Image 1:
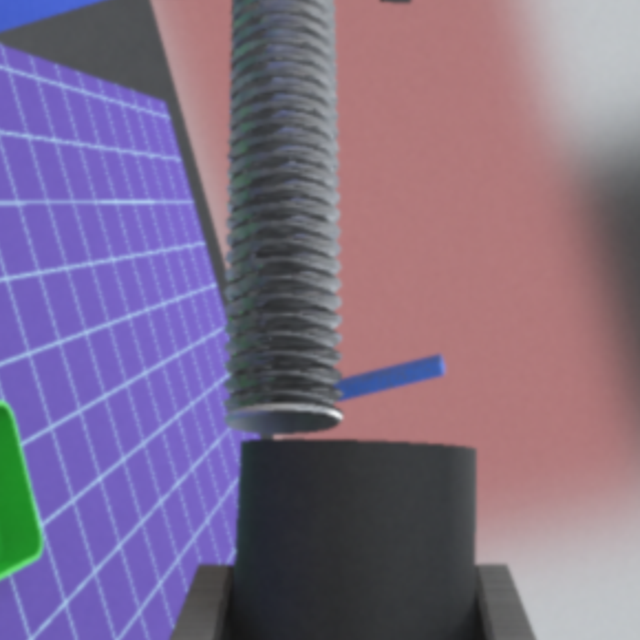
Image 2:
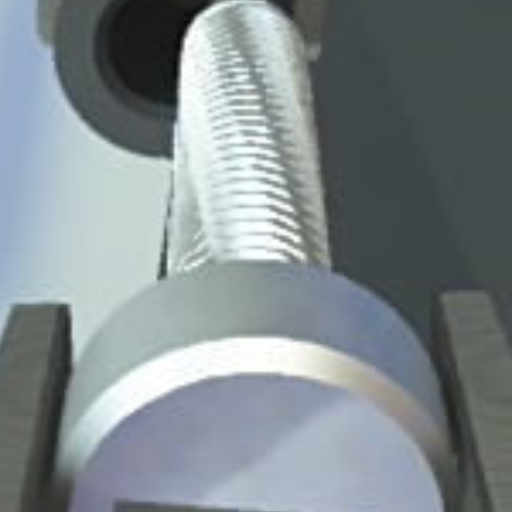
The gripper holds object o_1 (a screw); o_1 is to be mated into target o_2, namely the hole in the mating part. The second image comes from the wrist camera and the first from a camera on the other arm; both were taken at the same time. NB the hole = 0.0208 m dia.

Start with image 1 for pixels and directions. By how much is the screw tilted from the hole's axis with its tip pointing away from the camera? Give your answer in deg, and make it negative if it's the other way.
-6.8

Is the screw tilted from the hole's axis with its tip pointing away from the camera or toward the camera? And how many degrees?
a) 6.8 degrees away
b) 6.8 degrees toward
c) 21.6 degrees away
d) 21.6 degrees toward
b

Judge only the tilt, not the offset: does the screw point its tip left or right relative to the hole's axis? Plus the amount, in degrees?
2.8 degrees right

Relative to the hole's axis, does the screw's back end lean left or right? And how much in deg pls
2.8 degrees left
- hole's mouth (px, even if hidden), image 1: [358, 445]
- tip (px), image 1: [283, 424]
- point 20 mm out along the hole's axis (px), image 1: [362, 325]
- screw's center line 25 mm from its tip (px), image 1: [283, 279]
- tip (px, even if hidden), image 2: [243, 52]
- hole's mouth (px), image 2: [168, 48]
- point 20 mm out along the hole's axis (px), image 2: [157, 84]
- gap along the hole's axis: 3 mm
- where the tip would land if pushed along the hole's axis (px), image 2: [244, 47]
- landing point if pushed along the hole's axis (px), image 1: [282, 443]

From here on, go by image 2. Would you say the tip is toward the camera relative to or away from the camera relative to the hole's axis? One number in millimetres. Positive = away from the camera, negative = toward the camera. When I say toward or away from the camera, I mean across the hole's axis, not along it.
-3
